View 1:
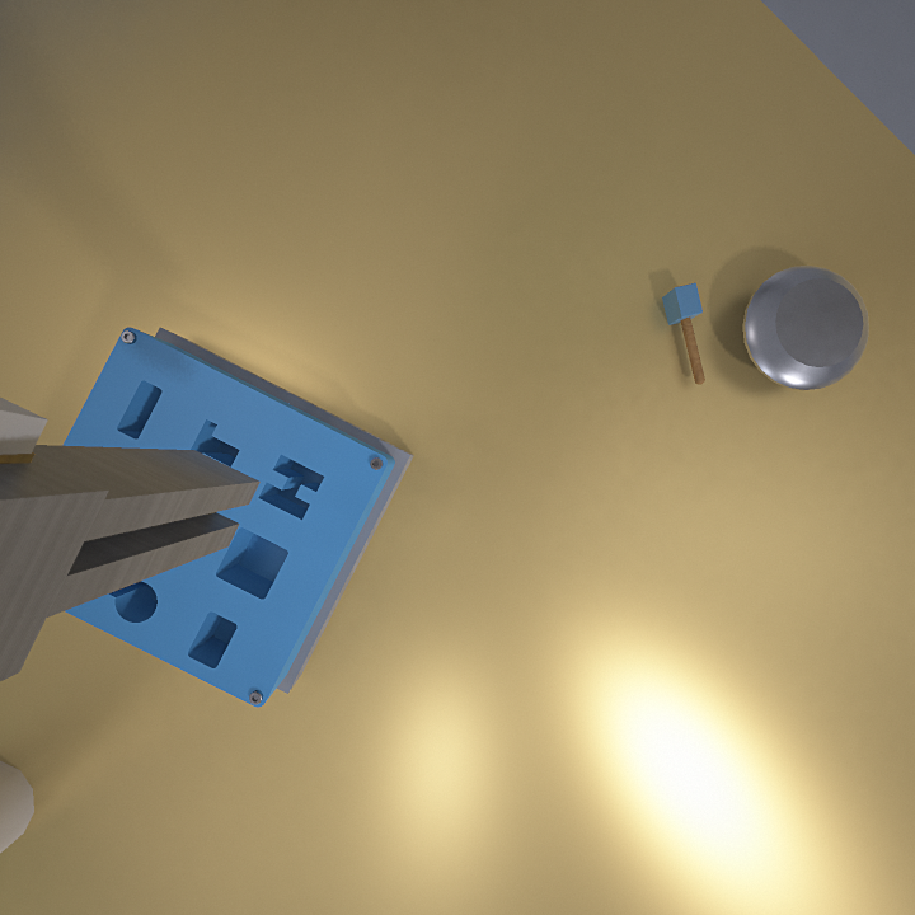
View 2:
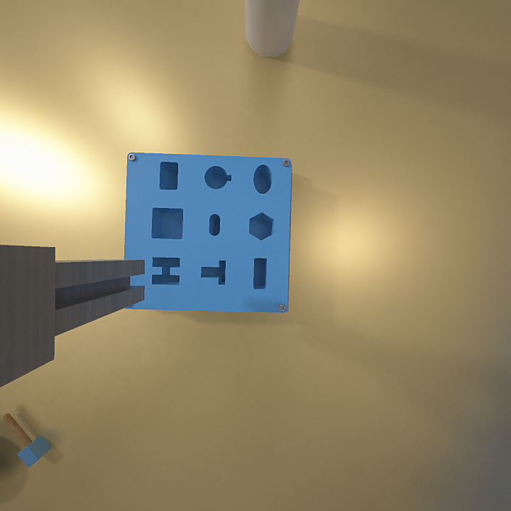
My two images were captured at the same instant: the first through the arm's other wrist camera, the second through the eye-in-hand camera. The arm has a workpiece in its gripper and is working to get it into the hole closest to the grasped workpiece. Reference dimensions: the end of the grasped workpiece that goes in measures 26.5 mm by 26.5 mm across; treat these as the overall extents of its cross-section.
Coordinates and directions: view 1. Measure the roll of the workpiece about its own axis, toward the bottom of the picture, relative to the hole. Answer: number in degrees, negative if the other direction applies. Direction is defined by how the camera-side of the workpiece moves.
-1

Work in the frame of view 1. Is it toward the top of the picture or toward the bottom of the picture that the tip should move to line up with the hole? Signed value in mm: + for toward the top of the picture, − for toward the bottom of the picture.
-1
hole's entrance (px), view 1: (291, 487)
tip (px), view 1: (211, 498)
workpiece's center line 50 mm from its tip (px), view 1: (63, 522)
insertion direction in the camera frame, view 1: [-0.01, 0.00, 1.00]
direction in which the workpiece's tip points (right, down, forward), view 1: [-0.01, 0.00, 1.00]
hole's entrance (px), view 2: (165, 271)
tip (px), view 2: (124, 279)
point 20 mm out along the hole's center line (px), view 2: (156, 272)
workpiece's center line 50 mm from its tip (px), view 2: (46, 294)
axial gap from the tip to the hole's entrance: 65 mm
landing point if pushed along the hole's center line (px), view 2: (166, 271)
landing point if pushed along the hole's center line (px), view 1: (291, 485)
